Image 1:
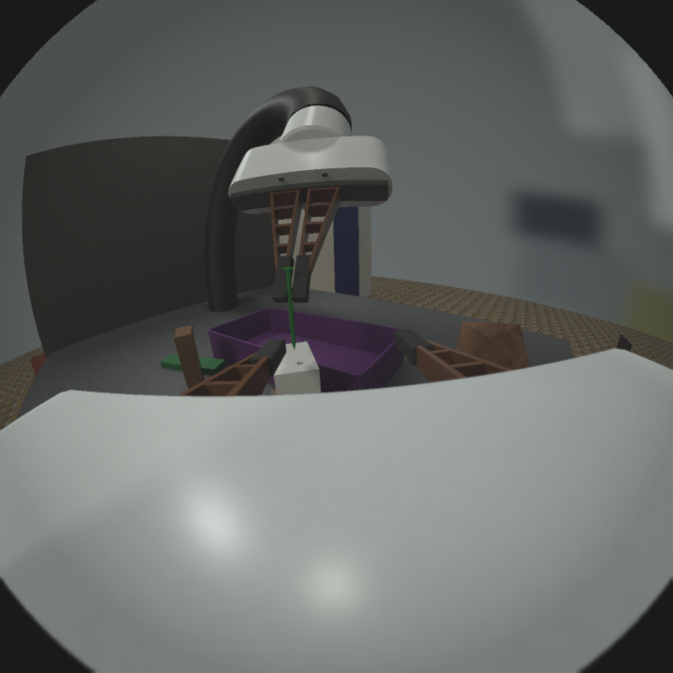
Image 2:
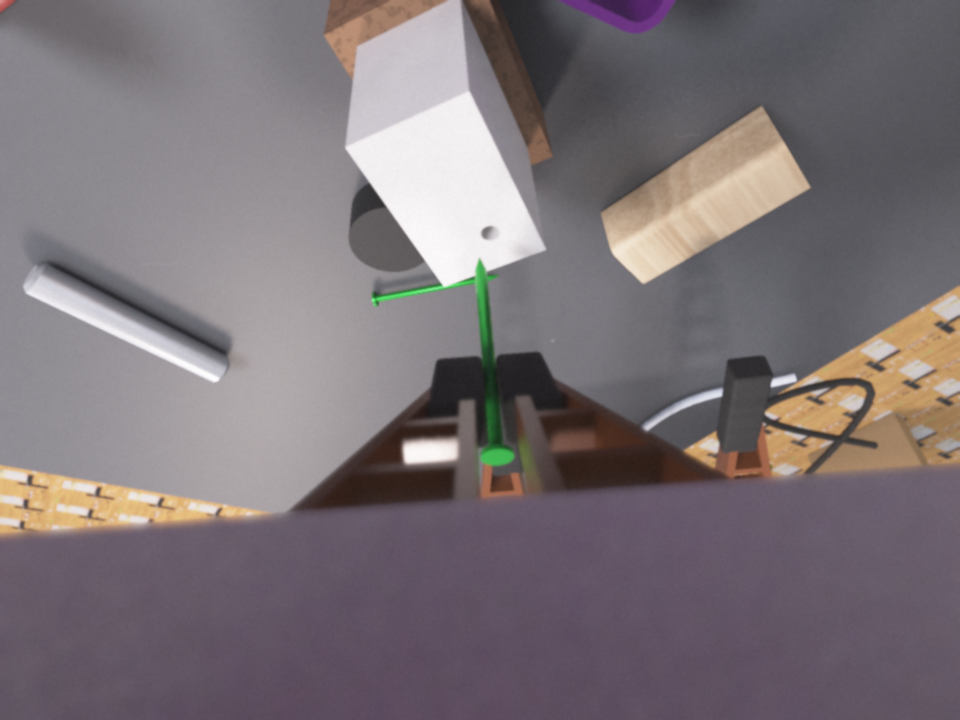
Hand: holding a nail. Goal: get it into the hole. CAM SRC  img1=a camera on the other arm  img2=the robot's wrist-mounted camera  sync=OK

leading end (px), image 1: [294, 349]
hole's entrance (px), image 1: [300, 363]
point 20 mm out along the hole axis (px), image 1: [297, 335]
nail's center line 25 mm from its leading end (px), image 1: [291, 312]
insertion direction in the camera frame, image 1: [0.02, 0.93, 0.37]
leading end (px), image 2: [479, 257]
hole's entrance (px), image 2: [490, 233]
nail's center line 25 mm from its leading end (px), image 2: [486, 339]
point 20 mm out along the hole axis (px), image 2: [496, 292]
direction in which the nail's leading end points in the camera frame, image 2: [-0.06, -0.79, 0.61]
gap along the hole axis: 9.3 mm
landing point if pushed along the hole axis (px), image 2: [477, 231]
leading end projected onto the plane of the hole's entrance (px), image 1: [295, 362]
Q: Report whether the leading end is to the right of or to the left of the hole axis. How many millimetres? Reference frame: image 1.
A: 2.8 mm left
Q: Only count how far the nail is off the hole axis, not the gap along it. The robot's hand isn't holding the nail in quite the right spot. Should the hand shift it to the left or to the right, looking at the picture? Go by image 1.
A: It should shift it to the right.
